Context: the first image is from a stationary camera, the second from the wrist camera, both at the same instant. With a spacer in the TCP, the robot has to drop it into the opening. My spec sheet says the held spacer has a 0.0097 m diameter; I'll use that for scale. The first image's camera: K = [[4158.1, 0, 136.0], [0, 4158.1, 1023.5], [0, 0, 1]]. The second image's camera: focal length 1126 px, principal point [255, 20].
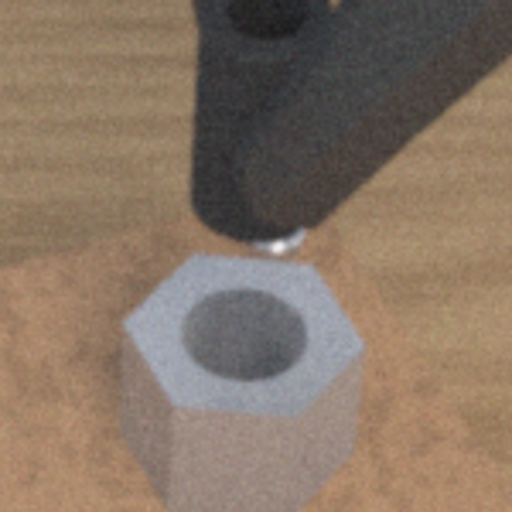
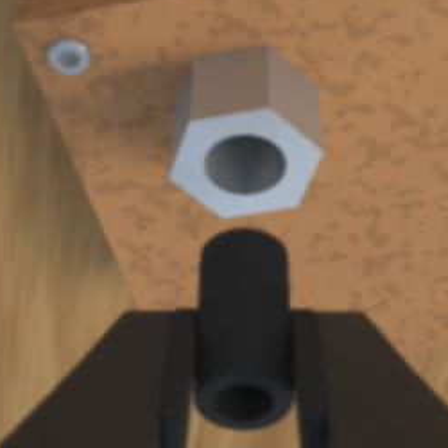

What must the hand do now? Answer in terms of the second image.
It's lined up and straight, so push it straight in.
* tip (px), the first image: [253, 197]
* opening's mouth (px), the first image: [244, 334]
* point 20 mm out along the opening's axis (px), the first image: [258, 143]
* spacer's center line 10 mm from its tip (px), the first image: [261, 97]
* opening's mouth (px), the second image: [245, 165]
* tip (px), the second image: [244, 258]
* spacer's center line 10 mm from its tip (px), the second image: [243, 333]
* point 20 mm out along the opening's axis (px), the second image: [244, 298]
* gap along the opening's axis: 14.5 mm
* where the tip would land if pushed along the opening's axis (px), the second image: [244, 165]
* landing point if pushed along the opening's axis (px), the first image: [244, 334]
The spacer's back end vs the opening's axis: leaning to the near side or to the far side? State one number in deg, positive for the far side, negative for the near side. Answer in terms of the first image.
0
